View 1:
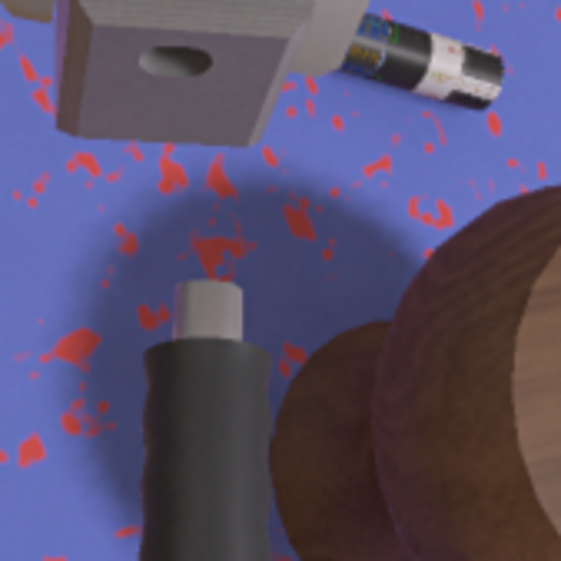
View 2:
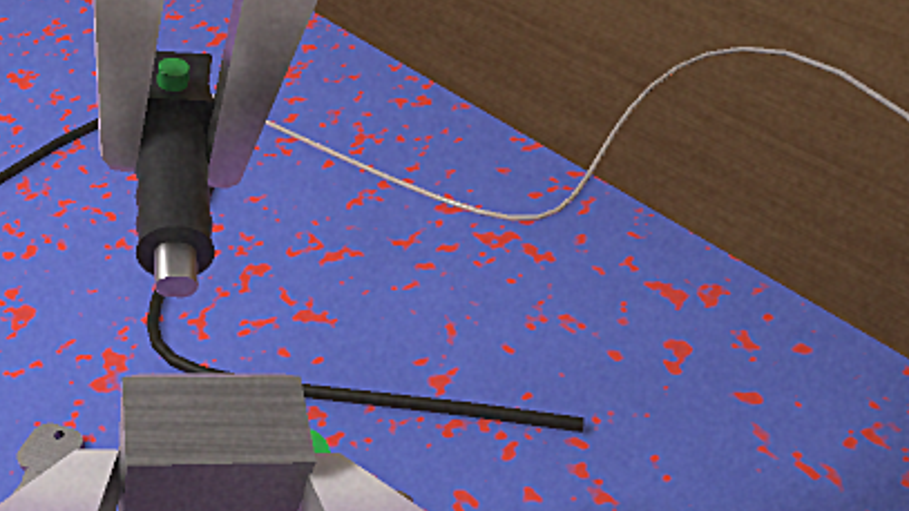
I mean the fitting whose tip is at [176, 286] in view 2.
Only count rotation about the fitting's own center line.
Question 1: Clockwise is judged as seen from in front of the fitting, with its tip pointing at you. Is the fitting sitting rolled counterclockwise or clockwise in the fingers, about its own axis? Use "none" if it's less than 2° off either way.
Counterclockwise
